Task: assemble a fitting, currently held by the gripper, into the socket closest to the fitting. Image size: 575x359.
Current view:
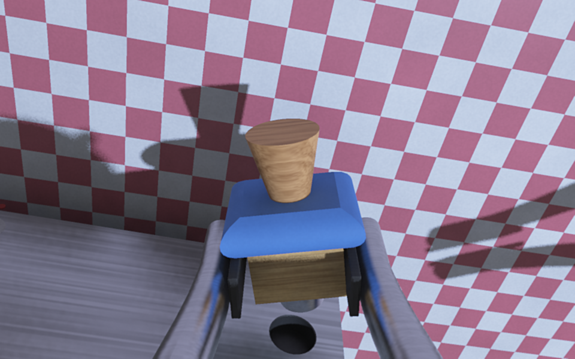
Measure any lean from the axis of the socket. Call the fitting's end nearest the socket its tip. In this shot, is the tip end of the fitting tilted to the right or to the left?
It's tilted to the right.
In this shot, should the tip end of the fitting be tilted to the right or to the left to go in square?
It should be tilted to the left.
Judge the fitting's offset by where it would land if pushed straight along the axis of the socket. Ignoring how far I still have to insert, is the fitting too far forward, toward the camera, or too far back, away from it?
It's too far back.
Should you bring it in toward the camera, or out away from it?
In toward the camera
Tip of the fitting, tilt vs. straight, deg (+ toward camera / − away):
4.8°
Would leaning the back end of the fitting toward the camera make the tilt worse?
No
